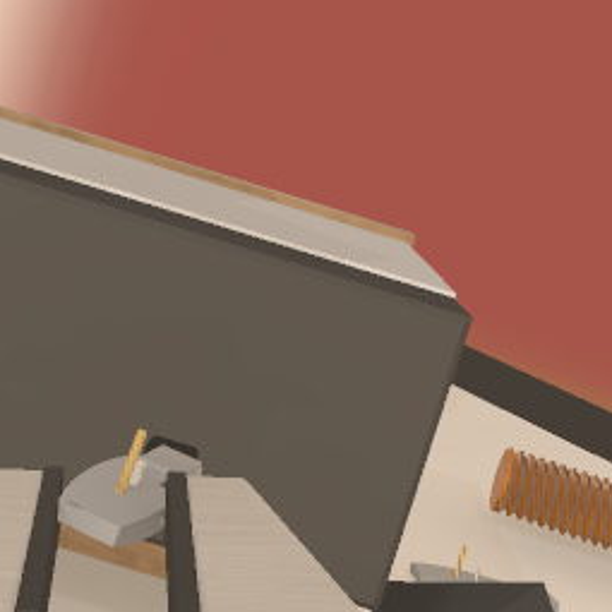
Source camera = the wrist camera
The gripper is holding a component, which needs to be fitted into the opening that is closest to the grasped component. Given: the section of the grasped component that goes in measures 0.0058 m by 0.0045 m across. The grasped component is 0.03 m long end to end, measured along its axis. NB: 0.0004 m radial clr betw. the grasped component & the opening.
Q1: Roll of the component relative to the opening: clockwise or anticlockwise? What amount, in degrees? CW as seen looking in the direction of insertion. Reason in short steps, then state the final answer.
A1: Across its tip, its midline runs from (154, 456) to (201, 477)
Matched to the opening, that would run from (153, 457) to (201, 475)
So it's rolled about 3° clockwise
=> clockwise, 3°
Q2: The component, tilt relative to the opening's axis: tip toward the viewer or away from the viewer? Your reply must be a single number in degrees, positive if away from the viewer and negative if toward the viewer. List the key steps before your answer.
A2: Tip at (177, 466)
20 mm back along its center line: (120, 501)
If it were straight, that would be at (170, 526)
The difference has a component of 15.6 px toward the viewer
At about 10.24 px/mm, that's 15.6 / 10.24 = 1.5 mm
Its tail end leans asin(1.5 / 20) = 4° that way, so its tip points away from the viewer
=> 4
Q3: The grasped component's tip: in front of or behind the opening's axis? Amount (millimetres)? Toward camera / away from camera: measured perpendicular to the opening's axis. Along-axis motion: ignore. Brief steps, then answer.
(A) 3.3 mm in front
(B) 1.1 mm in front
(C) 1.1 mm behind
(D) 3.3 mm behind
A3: Tip at (177, 466), opening at (170, 457)
Gap along the axis ≈ 15.0 mm
Pushed straight in, it lands at (181, 431)
Its miss has a component of 27.0 px toward the viewer
Scale that way ≈ 8.22 px/mm
Offset = 27.0 / 8.22 = 3.3 mm
=> A
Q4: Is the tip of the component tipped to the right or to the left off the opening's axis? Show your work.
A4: Tip at (177, 466)
20 mm back along its center line: (120, 501)
If it were straight, that would be at (170, 526)
The difference has a component of 53.2 px to the left
At about 10.44 px/mm, that's 53.2 / 10.44 = 5.1 mm
Its tail end leans asin(5.1 / 20) = 15° that way, so its tip points to the right
=> right
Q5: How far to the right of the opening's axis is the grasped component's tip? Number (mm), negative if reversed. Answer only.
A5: 0.9
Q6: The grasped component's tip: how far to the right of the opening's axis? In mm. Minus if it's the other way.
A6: 0.9
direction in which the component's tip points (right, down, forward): [0.25, 0.04, 0.97]
